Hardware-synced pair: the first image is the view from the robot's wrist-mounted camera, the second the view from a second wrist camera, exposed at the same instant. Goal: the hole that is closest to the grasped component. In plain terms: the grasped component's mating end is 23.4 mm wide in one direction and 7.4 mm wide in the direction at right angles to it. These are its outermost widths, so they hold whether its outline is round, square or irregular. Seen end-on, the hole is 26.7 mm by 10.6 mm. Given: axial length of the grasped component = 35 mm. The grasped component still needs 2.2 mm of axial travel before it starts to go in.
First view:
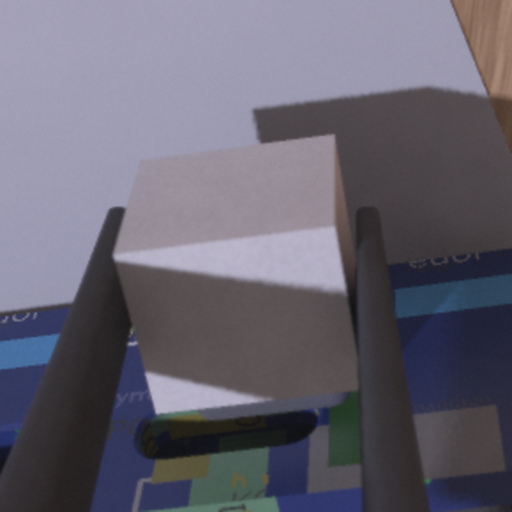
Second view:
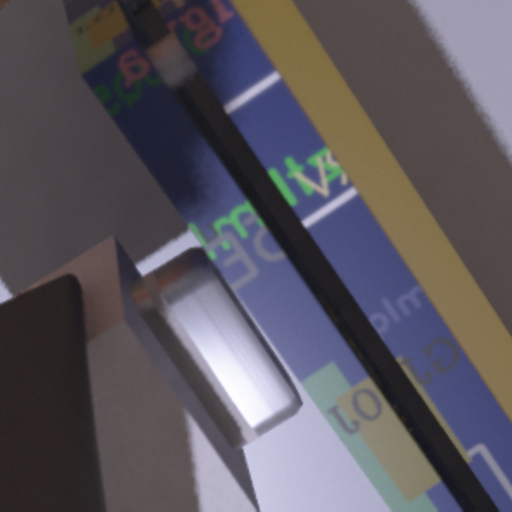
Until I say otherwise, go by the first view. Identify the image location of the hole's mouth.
(227, 423)
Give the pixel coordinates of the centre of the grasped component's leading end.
(274, 397)
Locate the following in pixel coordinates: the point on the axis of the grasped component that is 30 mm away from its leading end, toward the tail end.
(237, 223)
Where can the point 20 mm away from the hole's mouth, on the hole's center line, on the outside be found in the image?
(196, 315)
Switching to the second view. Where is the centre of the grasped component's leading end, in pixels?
(252, 325)
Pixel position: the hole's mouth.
(305, 369)
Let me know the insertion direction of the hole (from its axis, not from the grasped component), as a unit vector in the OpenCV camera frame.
[0.83, -0.56, -0.03]
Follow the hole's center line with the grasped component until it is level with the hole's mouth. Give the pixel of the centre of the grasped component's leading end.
(268, 314)
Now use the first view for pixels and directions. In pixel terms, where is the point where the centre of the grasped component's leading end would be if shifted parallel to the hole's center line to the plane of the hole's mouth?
(277, 409)
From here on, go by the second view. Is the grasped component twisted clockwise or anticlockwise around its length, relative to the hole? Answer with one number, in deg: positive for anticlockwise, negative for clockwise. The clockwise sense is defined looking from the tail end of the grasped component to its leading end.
1.3
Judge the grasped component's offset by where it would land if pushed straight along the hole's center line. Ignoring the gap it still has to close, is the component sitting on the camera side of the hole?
Yes
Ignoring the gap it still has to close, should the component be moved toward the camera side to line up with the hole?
No
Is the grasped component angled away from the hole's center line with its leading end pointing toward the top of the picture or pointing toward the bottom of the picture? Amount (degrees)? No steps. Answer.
Down, 2.2°
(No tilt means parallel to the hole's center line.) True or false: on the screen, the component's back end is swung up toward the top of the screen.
True
